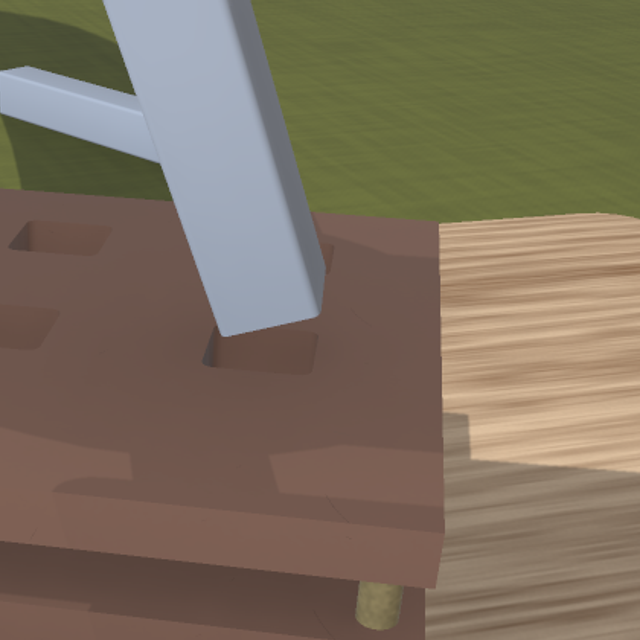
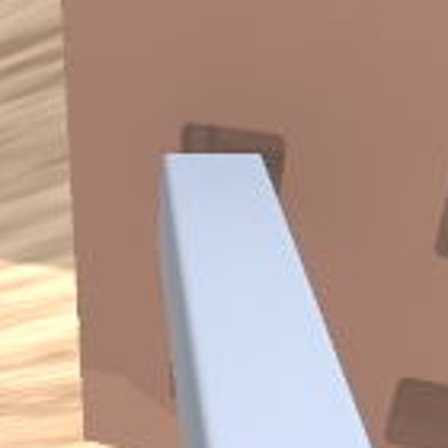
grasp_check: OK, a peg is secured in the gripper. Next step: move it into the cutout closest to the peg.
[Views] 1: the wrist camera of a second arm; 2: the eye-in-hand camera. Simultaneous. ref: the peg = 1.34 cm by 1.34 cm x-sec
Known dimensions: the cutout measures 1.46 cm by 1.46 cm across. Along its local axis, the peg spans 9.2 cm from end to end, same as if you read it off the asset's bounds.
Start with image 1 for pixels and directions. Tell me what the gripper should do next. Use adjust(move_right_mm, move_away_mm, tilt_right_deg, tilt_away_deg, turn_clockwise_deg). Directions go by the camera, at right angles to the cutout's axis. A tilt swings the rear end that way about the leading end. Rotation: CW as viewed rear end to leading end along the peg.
adjust(-1.2, -0.1, 19, 8, 0)
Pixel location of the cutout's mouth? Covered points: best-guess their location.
(261, 348)
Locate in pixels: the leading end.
(273, 300)
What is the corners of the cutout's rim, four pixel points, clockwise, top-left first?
(215, 323), (319, 332), (311, 376), (200, 366)
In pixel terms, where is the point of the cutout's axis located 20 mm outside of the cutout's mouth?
(271, 200)
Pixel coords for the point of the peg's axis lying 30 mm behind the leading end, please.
(204, 80)
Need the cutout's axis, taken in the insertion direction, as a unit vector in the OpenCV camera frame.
[-0.02, 0.82, 0.57]
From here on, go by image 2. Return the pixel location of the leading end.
(208, 202)
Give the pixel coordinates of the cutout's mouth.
(229, 177)
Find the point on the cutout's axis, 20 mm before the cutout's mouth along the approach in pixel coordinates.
(192, 255)
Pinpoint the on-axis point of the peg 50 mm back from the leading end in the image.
(256, 408)
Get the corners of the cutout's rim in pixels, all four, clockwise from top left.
(181, 121), (287, 135), (275, 230), (177, 215)
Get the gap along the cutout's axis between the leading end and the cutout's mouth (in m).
0.007 m
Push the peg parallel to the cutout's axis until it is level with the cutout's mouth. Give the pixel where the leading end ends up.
(221, 177)
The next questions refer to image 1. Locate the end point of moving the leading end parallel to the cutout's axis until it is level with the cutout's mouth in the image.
(270, 348)
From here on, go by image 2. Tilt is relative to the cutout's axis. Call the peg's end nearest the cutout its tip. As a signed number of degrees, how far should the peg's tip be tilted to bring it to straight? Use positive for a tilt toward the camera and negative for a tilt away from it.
+15.1°
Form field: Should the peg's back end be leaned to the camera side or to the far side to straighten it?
The back end should be leaned 15.1° to the far side.
